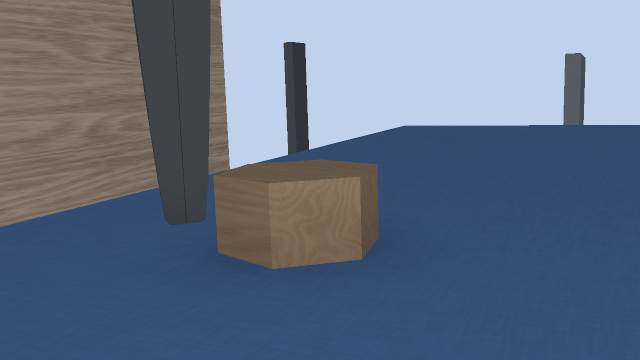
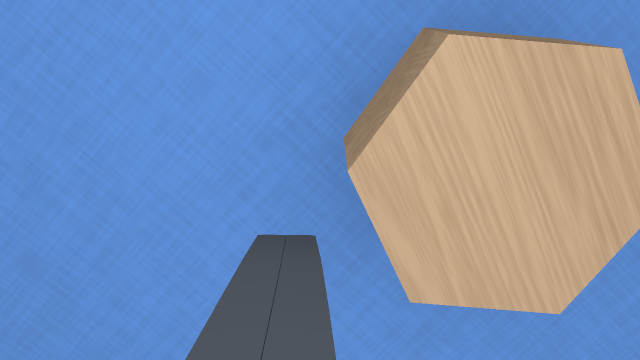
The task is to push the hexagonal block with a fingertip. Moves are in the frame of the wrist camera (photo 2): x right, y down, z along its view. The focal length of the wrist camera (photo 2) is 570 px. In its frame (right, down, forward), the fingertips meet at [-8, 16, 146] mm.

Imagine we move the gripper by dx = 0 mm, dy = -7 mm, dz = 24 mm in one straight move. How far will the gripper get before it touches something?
About 20 mm

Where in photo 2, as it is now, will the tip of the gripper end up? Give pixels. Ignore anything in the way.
[292, 208]
